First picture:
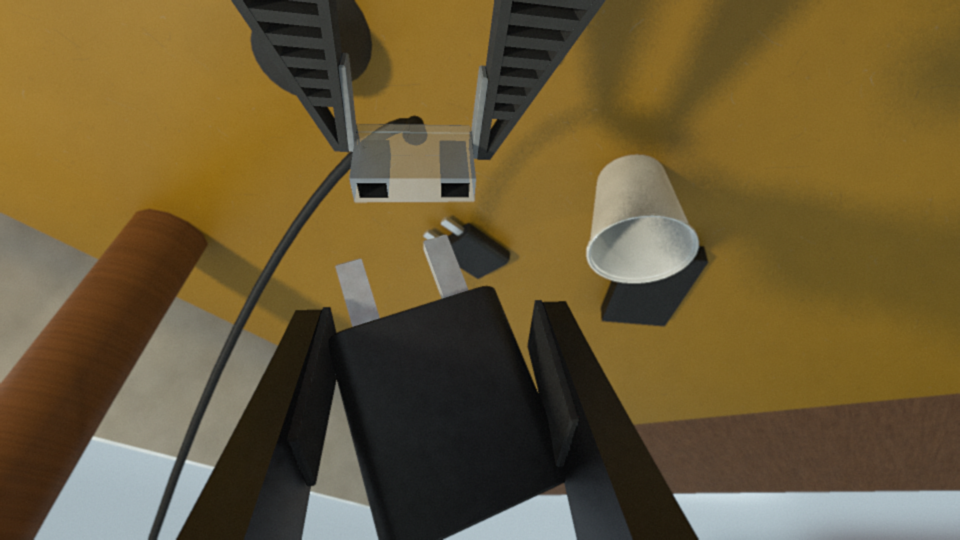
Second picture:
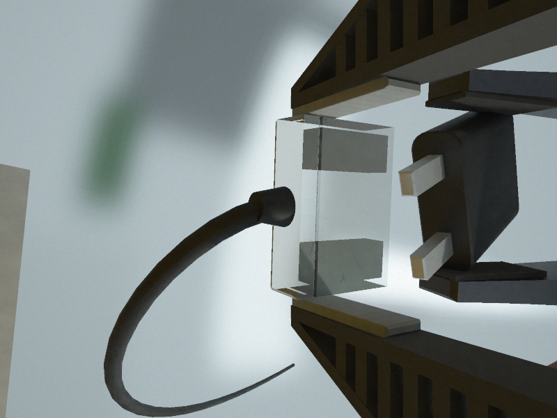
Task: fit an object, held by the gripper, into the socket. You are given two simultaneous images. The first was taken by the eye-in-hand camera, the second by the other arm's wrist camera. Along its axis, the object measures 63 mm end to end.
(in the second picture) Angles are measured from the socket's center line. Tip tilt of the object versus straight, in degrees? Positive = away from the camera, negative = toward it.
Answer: -11°

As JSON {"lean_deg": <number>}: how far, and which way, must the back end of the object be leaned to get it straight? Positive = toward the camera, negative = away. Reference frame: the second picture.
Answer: {"lean_deg": 11}

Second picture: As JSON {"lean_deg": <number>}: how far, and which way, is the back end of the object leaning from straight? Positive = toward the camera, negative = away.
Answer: {"lean_deg": -11}

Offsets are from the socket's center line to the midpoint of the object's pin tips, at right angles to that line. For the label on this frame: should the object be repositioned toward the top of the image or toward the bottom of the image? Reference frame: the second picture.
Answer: Top

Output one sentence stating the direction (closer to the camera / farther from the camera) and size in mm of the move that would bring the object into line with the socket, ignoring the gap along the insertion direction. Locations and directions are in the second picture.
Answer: Move it 4.8 mm closer to the camera.

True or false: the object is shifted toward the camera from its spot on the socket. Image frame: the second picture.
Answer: False

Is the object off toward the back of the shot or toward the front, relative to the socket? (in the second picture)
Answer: Toward the back

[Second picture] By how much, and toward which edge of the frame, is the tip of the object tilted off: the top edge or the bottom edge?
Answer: 19° toward the bottom edge

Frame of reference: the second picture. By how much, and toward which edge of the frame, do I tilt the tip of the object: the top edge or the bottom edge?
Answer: 19° toward the top edge

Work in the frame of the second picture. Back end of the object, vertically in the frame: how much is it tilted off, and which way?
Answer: 19°, up
